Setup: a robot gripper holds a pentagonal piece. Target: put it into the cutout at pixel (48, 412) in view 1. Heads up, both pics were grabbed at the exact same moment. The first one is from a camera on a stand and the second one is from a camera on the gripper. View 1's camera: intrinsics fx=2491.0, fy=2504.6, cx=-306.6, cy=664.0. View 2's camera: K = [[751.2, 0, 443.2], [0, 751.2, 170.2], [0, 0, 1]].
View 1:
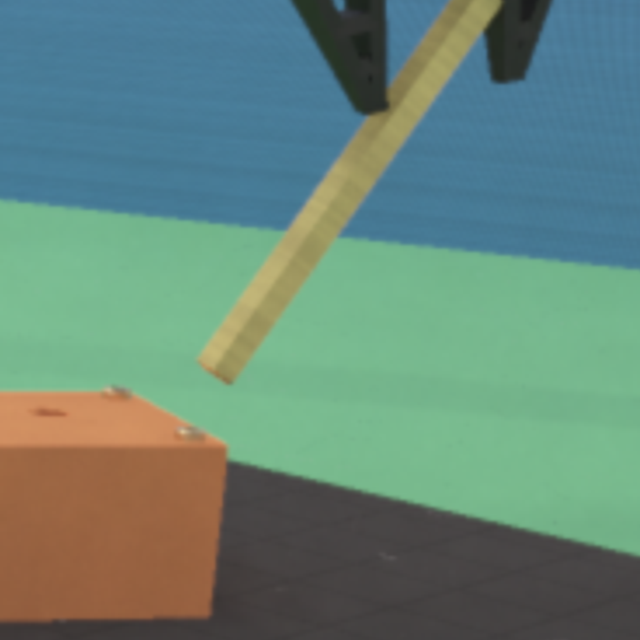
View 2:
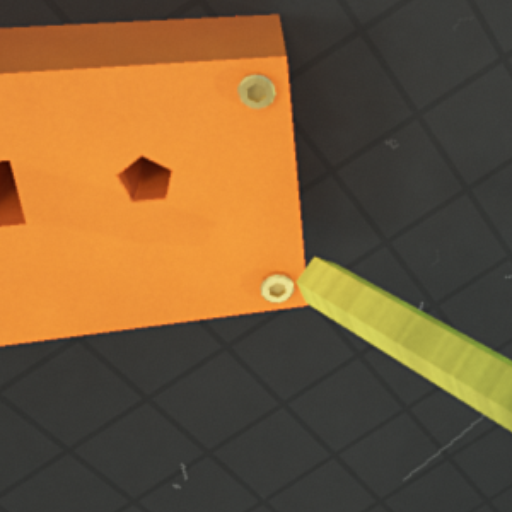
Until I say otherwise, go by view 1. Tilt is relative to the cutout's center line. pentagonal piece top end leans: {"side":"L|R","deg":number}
{"side":"R","deg":30}

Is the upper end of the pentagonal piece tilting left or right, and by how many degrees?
Right, 30 degrees

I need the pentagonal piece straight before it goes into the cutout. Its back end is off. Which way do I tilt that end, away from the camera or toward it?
Toward the camera.

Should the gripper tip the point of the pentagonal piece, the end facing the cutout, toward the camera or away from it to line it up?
Away from it

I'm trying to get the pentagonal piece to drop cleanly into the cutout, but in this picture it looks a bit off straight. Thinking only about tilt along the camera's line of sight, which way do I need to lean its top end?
Toward the camera

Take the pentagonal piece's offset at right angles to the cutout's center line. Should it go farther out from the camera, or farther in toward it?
Farther out from the camera, 5 mm.

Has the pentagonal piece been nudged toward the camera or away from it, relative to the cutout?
Toward it

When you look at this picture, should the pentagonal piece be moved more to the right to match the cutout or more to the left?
left

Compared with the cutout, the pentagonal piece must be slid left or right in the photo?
Left
